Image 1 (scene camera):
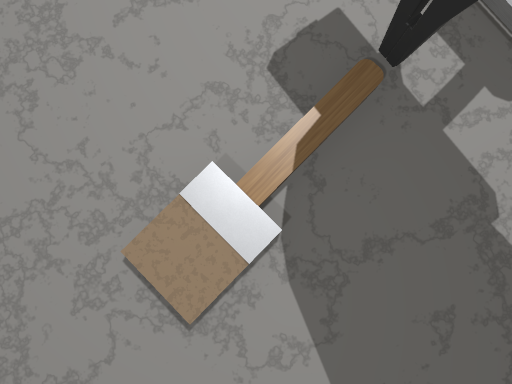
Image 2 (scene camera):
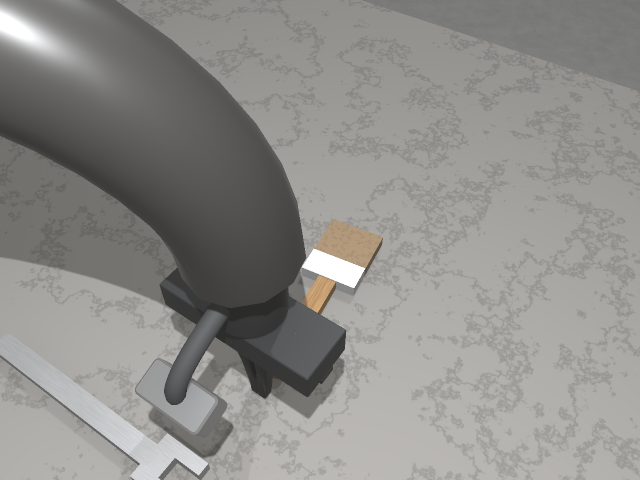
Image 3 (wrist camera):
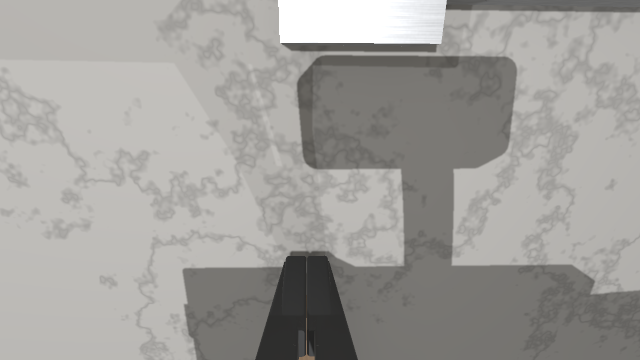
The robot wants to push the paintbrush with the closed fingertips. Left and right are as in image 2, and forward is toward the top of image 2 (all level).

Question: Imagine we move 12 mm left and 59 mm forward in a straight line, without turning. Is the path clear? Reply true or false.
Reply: false
